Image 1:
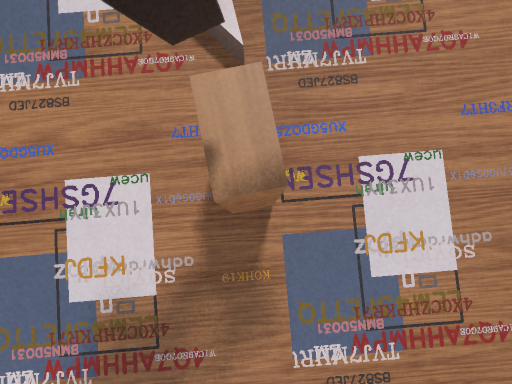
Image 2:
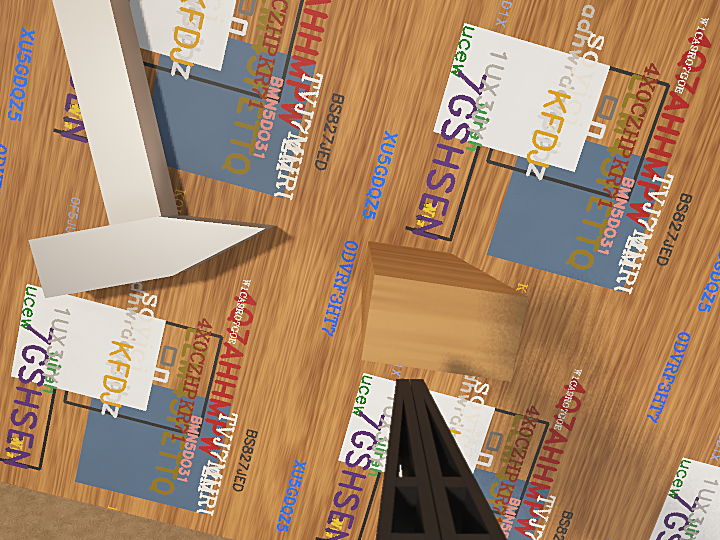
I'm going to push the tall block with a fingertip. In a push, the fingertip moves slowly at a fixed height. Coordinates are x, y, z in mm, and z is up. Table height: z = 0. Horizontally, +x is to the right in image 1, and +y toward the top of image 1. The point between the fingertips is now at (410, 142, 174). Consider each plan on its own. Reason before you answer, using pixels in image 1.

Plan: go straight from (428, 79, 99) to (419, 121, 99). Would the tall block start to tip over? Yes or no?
Center of mass: (243, 159)
Path: (264, 258) to (242, 161)
The push is 99 mm up, and the edge of the base is 24 mm past the center of mass.
Tipping takes table friction over about 0.2, and most tables have more.
Answer: Yes

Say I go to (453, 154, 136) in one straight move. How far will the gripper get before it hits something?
Path of the gripper's tip: (195, 23) to (338, 49)
Height above the table: 174 mm to 136 mm
Nothing is in the way.
Answer: All the way
